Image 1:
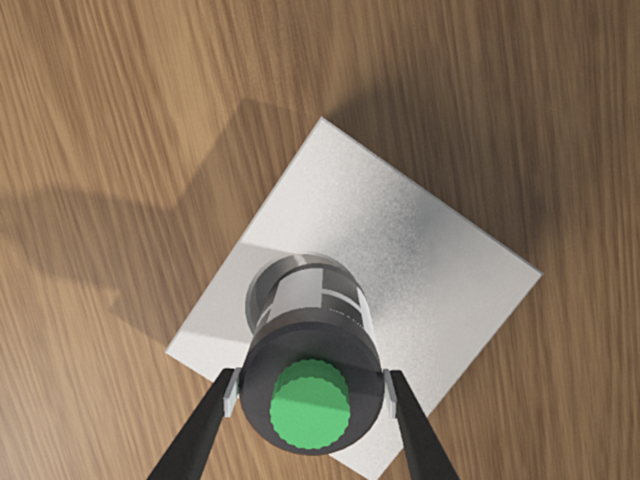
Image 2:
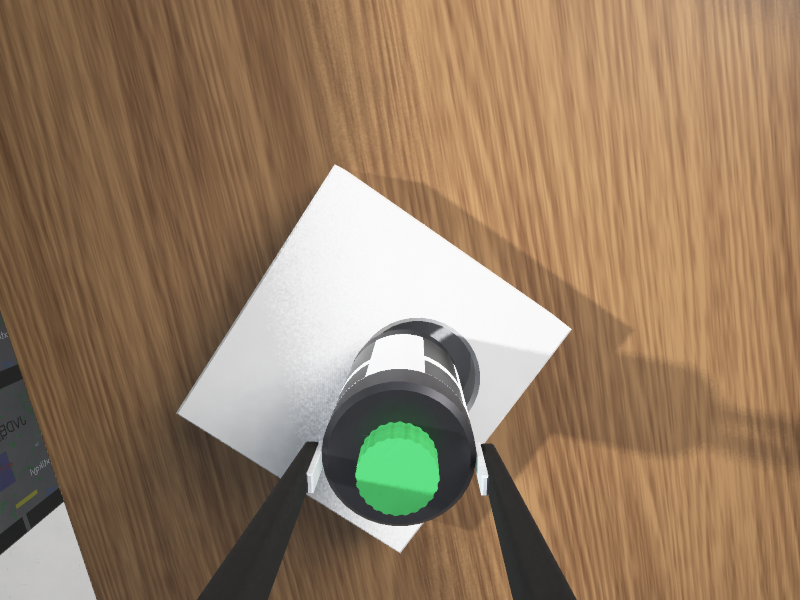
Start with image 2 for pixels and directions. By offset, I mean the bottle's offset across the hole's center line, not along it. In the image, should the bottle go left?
No
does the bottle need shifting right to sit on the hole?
yes
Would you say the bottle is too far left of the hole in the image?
Yes
